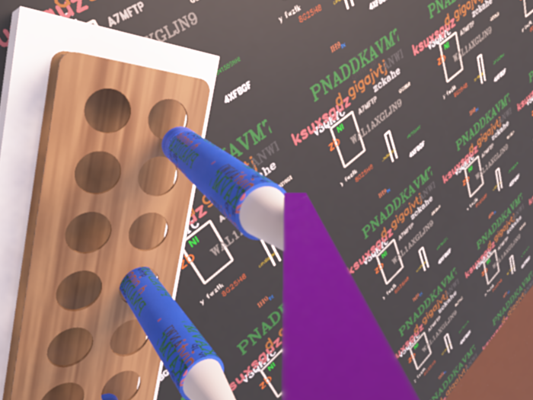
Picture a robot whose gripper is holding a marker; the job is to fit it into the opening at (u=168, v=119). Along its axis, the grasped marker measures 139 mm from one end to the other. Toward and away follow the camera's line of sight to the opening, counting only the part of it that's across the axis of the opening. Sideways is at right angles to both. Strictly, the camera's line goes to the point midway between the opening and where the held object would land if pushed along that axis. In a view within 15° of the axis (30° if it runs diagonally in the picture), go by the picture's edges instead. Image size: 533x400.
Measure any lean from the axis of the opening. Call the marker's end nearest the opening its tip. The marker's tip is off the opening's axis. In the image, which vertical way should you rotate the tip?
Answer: Down
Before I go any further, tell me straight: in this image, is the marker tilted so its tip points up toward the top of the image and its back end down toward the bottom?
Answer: Yes
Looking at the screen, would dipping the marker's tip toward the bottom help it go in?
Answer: Yes
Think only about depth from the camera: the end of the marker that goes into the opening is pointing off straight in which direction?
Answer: Away from the camera
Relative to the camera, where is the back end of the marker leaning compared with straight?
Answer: Toward the camera
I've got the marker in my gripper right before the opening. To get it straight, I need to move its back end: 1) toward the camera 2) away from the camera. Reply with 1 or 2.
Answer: 2
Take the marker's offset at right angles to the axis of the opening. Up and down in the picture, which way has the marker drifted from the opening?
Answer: Down
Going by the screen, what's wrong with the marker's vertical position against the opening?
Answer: It's low
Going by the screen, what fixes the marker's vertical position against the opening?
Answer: Bring it higher
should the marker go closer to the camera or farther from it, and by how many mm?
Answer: closer to the camera, 9.5 mm
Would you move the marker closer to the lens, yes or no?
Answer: Yes
